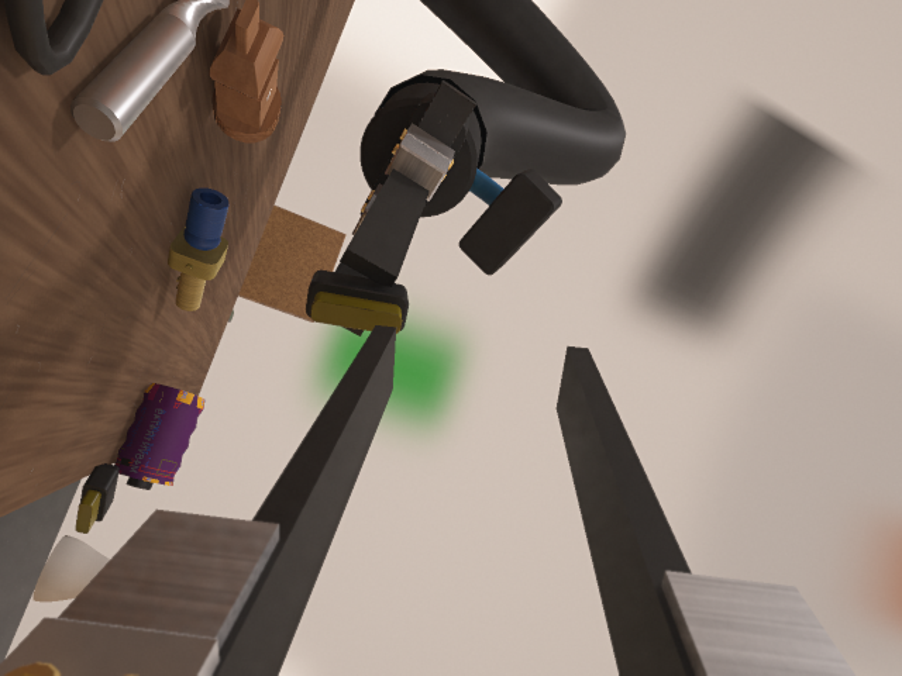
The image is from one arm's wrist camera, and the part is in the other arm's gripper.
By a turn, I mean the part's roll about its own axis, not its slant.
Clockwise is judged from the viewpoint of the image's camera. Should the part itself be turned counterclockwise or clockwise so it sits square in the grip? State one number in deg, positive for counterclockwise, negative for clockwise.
-18
